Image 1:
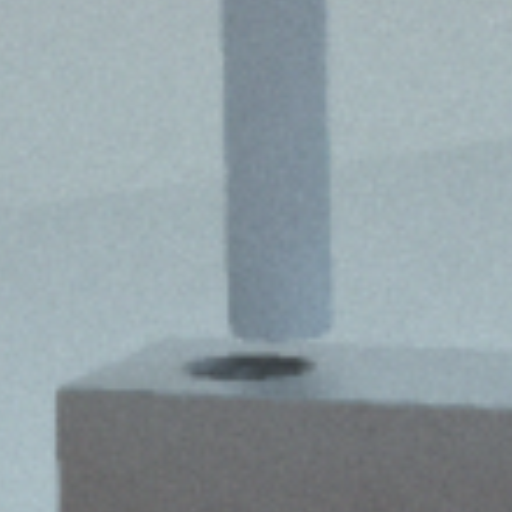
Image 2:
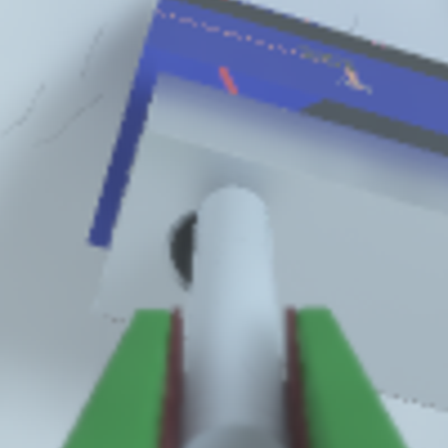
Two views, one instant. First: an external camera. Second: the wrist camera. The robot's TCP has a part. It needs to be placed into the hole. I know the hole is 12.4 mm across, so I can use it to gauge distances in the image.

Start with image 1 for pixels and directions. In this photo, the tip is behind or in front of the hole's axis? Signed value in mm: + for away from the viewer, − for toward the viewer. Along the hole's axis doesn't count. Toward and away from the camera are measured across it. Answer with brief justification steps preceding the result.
Image 1: tip at [280, 333], hole at [245, 367]
Image 2: tip at [232, 219], hole at [210, 253]
Let g be the gap along the axis, d the offset away from image 1's camera, and s the offset to the right in image 1
s ≈ 3.6 mm
In image 1 it looks 3.4 mm out along the axis: 0.98 g + 0.17 d = 3.4
In image 2 it looks -5.1 mm out along the axis: 0.31 g - 0.95 d - 0.09 s = -5.1
Solving: g = 2.5 mm, d = 5.8 mm
So: 5.8

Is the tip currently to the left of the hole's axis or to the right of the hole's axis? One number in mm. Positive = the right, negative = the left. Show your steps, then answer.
Tip at [280, 333], hole at [245, 367]
Gap along the axis ≈ 2.4 mm
Pushed straight in, it lands at [281, 356]
Its miss has a component of 35.4 px to the right
Scale that way ≈ 9.74 px/mm
Offset = 35.4 / 9.74 = 3.6 mm
So: 3.6

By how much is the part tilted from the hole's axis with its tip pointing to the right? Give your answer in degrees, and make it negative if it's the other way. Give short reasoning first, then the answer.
Tip at [280, 333]
30 mm back along its center line: [274, 42]
If it were straight, that would be at [274, 42]
The difference has a component of 0.0 px to the left
At about 9.75 px/mm, that's 0.0 / 9.75 = 0.0 mm
Its tail end leans asin(0.0 / 30) = 0° that way
So: 0
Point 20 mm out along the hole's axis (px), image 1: [241, 171]
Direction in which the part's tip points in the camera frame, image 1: [0.02, 0.99, 0.11]
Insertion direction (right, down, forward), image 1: [0.02, 0.99, 0.11]
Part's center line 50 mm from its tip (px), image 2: [233, 340]
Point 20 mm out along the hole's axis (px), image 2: [209, 296]
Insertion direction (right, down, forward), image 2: [0.00, -0.23, 0.97]
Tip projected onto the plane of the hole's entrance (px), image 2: [232, 215]
